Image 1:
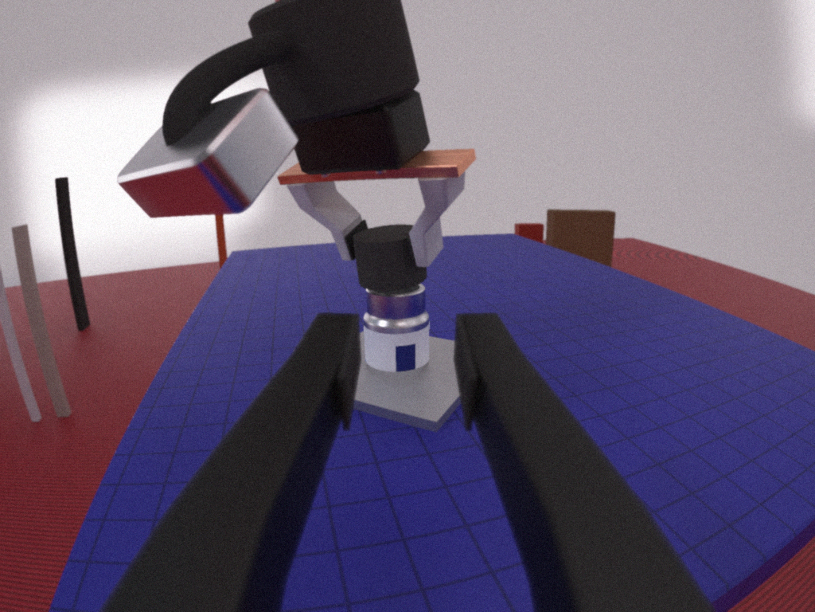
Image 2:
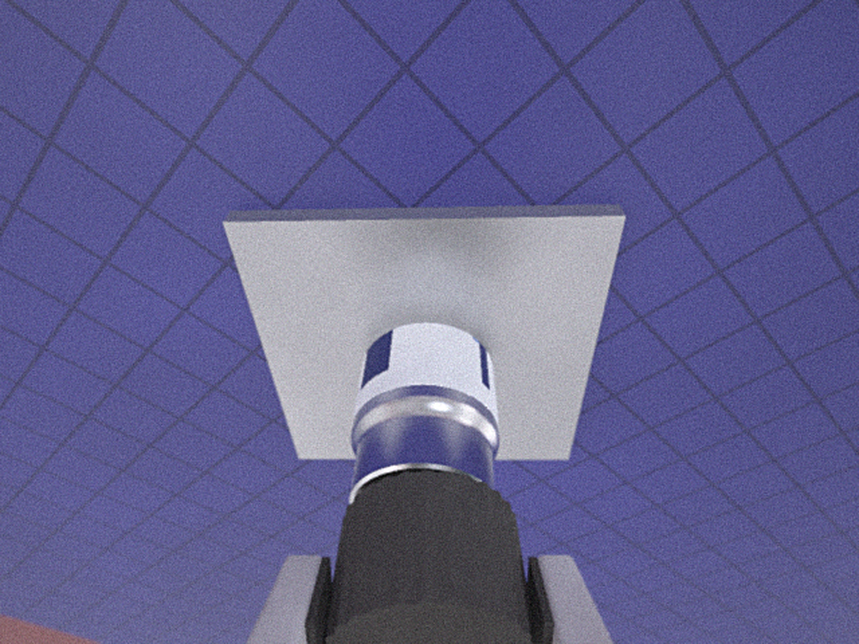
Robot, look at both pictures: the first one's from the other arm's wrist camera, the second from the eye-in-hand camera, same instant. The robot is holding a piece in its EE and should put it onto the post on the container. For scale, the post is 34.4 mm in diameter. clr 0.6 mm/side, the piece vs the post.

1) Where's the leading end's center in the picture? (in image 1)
[393, 278]
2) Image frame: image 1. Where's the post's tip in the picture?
[395, 287]
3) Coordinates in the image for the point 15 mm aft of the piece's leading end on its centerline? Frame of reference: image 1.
[390, 253]
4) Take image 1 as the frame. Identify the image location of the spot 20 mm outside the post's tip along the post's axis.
[394, 253]
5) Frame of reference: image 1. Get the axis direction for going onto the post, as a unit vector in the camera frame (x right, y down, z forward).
[0.01, 0.95, 0.31]
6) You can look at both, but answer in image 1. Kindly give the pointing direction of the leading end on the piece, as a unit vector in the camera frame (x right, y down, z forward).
[0.09, 0.91, 0.39]
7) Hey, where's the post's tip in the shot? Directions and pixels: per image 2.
[422, 508]
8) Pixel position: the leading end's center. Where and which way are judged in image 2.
[429, 529]
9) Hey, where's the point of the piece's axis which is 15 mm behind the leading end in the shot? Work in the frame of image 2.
[429, 593]
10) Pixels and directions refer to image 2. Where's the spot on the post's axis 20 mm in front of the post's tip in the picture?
[419, 598]
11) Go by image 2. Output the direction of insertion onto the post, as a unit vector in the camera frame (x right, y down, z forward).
[0.02, -0.64, 0.76]
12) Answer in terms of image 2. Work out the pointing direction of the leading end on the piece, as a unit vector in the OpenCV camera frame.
[0.00, -0.55, 0.84]
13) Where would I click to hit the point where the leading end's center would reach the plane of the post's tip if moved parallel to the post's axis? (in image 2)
[430, 509]
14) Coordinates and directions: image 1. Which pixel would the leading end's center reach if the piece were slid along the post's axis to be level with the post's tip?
[393, 286]
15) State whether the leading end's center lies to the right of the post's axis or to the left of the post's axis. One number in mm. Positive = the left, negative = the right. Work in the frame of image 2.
-1.8
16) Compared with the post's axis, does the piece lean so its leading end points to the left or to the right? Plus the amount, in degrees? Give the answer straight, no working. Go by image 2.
1° left
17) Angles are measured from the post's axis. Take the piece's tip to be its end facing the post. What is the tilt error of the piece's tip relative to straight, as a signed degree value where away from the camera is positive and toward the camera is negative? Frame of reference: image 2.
+7°
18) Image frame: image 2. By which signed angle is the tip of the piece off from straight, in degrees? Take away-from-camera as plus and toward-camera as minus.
+7°
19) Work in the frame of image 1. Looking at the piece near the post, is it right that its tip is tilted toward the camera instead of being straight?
No
